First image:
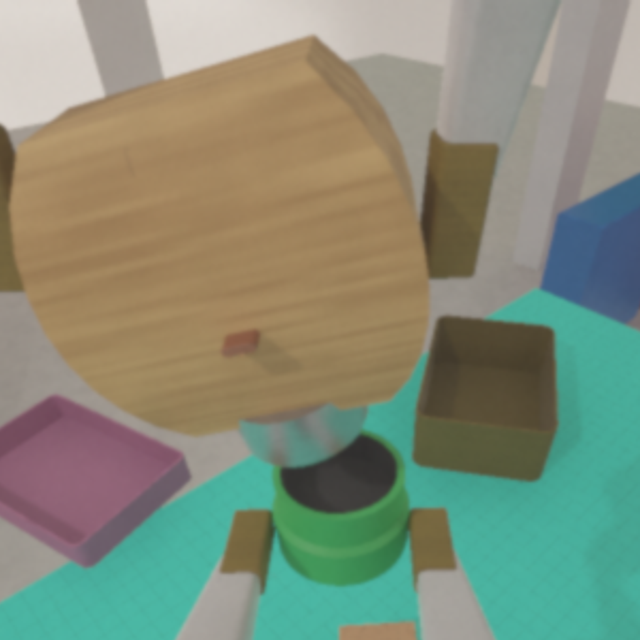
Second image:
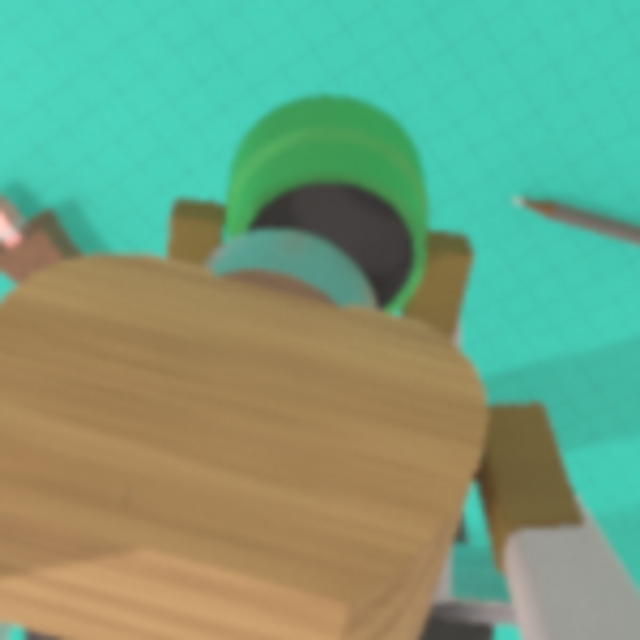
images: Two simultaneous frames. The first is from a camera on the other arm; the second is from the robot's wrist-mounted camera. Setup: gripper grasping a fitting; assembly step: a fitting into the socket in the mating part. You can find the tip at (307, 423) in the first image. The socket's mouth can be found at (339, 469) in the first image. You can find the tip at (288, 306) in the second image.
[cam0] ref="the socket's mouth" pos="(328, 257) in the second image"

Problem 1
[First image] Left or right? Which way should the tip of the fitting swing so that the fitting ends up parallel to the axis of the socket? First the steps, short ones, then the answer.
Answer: Tip at (307, 423)
50 mm back along its center line: (199, 155)
If it were straight, that would be at (274, 144)
The difference has a component of 77.0 px left
At about 7.2 px/mm, that's 77.0 / 7.2 = 10.7 mm
Its back end leans asin(10.7 / 50) = 12° that way, so its tip points right
Final answer: Left
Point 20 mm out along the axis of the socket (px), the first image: (334, 397)
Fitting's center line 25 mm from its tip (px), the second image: (242, 413)
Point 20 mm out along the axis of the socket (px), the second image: (329, 335)
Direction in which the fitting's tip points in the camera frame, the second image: [0.21, -0.59, 0.78]
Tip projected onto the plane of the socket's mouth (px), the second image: (289, 254)
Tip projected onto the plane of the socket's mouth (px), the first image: (312, 470)
